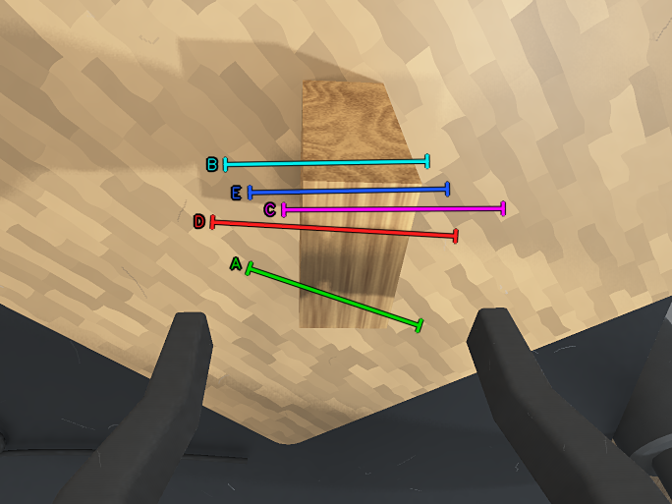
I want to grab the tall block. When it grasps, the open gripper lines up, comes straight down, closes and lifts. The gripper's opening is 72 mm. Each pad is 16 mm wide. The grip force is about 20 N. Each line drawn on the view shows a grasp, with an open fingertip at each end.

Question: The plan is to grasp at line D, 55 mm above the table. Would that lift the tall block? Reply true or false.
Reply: true
